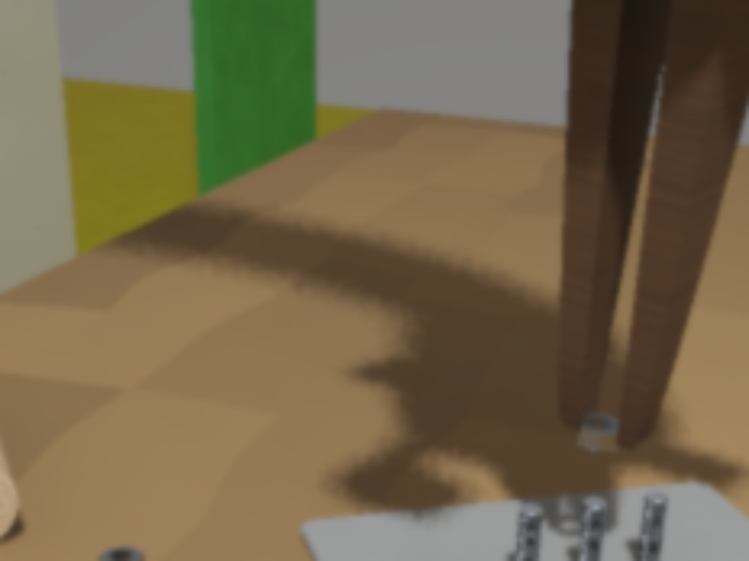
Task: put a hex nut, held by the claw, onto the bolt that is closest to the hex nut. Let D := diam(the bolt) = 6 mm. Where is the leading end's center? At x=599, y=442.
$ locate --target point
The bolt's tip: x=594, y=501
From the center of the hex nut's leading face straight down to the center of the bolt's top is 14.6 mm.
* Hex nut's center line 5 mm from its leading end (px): x=602, y=424
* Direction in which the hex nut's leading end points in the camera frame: [-0.10, 0.82, 0.56]
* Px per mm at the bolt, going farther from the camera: 1.7
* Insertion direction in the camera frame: [-0.06, 0.88, 0.47]
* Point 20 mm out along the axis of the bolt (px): x=602, y=425
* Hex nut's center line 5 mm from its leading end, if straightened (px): x=601, y=423
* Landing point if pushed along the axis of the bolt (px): x=594, y=497

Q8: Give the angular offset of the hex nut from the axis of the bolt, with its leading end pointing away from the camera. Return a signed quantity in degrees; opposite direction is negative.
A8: 6

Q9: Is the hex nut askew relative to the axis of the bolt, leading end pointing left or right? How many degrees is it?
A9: Left, 3°

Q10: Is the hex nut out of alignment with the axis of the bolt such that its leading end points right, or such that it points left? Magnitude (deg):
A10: Left, 3°

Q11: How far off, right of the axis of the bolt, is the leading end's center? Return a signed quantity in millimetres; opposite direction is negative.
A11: 0
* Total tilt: 7°
